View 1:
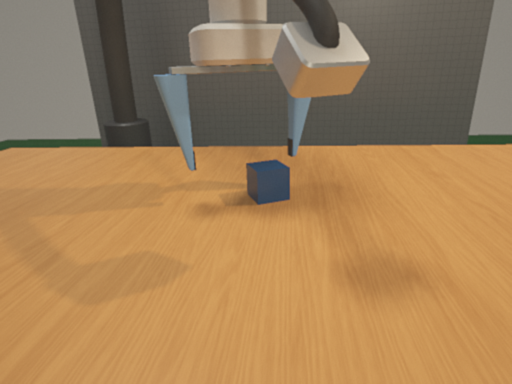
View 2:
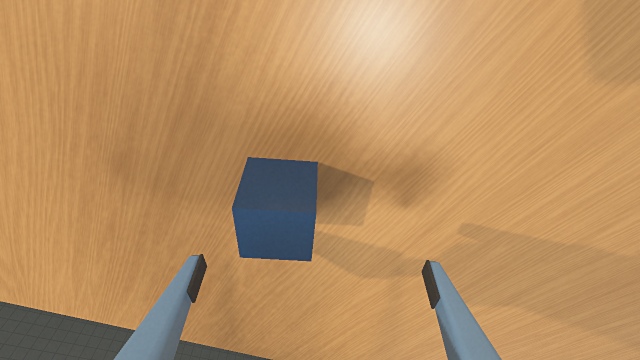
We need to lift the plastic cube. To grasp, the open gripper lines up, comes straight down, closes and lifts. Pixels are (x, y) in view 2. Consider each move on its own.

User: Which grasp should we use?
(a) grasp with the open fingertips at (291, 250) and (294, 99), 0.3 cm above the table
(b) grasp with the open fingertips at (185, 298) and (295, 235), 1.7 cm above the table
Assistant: (a)

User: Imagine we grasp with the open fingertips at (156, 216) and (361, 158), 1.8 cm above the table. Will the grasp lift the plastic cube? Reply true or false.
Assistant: false

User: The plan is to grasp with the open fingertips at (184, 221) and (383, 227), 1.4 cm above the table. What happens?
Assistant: It's held firmly, and lifts cleanly.
